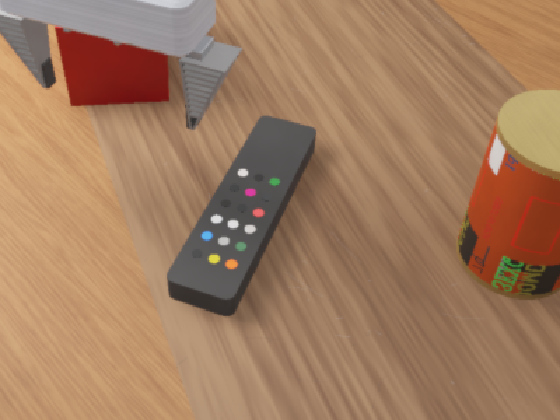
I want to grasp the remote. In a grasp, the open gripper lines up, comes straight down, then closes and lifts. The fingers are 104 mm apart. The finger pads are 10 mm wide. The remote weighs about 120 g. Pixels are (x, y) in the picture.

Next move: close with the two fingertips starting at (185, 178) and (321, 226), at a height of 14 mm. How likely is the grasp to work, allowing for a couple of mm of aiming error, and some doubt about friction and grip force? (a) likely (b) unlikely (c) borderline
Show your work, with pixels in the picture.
Way in: clear.
The fingers overlap it by 5 mm from their tips.
Width at the pads: 46 mm
Once gripped, the pads press on it head-on.
Weight: about 120 g
Center of mass: (248, 205), 1 mm horizontally from the middle of where it's gripped
The pads can hold that.
Answer: a
